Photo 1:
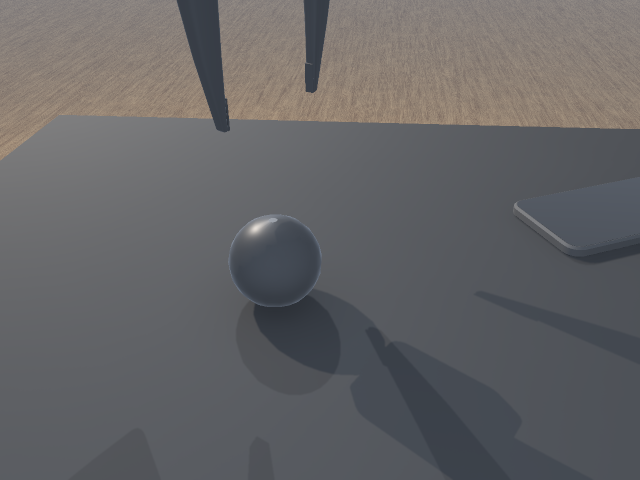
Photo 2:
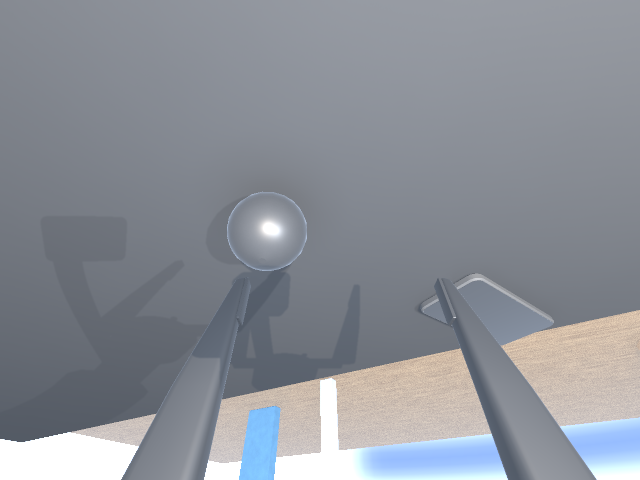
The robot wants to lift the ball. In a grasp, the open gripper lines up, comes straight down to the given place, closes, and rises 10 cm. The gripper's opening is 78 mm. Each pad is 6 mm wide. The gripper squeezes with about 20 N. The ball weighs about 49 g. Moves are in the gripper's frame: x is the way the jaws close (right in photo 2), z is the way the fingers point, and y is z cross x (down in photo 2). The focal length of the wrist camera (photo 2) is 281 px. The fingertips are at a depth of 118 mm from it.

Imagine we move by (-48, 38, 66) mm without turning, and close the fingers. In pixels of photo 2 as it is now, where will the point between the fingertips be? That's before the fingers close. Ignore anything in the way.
(263, 238)

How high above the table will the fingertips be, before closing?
32 mm

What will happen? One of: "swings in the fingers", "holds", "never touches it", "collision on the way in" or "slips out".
holds
